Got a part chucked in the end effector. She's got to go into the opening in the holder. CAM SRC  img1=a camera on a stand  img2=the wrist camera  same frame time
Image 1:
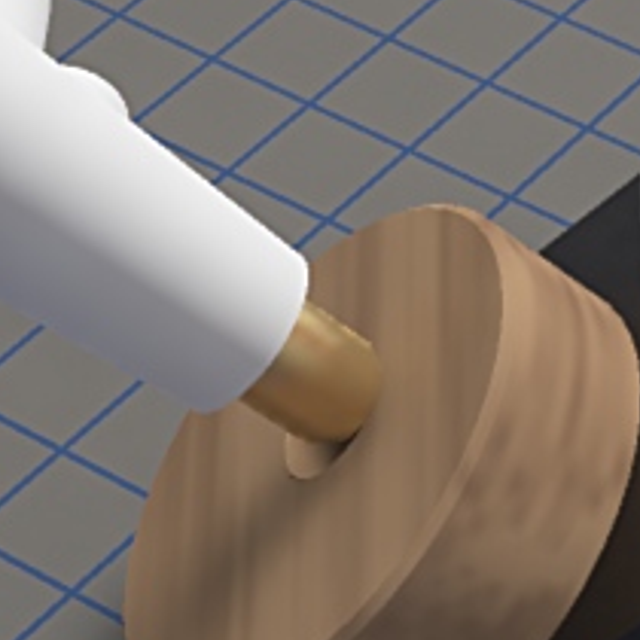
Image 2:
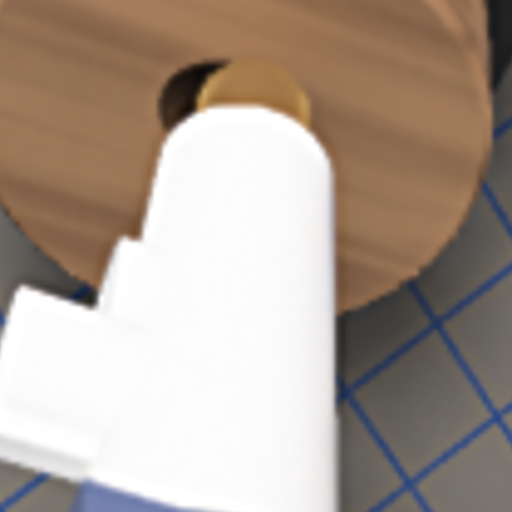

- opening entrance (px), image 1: (328, 418)
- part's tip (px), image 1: (352, 404)
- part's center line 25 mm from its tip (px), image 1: (66, 211)
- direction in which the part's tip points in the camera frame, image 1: [0.68, 0.48, 0.56]
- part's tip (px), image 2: (256, 94)
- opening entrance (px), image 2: (220, 114)
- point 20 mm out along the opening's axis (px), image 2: (208, 297)
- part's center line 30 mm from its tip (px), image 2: (224, 381)
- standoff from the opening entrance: 0.8 mm
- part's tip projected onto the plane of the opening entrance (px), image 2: (256, 87)
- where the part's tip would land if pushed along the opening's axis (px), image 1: (361, 409)

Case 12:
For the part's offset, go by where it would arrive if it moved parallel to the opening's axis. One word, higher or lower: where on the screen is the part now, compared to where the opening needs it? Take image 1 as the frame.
higher

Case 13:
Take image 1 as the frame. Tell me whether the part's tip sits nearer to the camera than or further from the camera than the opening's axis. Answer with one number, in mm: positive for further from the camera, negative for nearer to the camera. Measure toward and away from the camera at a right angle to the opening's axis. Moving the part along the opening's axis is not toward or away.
-3.5

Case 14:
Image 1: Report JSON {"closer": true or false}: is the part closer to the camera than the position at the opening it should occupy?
{"closer": true}
